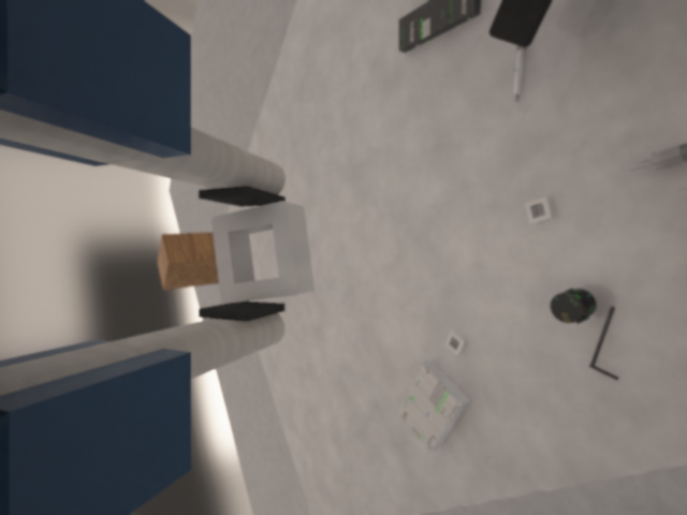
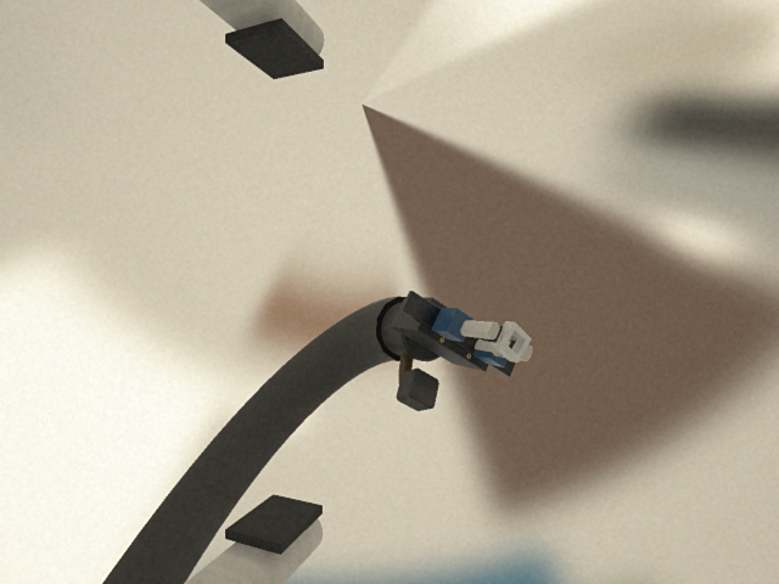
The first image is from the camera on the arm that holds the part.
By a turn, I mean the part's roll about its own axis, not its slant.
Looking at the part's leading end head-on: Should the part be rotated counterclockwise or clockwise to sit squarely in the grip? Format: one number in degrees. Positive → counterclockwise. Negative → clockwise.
8

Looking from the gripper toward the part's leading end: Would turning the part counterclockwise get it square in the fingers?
no

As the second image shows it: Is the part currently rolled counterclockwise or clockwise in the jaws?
clockwise

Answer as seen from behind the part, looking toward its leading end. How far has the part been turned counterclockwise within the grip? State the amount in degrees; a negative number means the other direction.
8
